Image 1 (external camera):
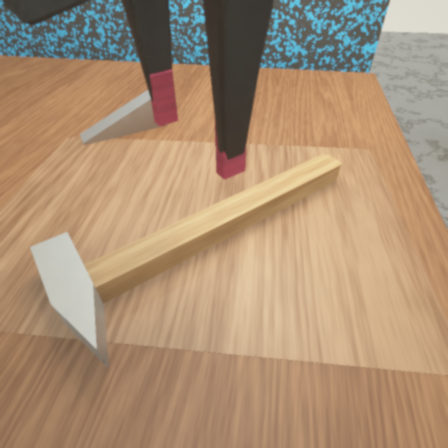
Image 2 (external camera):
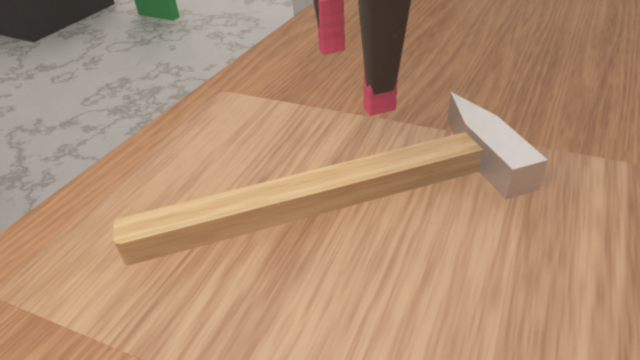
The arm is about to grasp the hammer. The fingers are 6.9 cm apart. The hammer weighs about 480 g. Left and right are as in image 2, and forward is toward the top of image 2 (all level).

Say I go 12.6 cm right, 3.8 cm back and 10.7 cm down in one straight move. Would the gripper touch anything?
Yes.
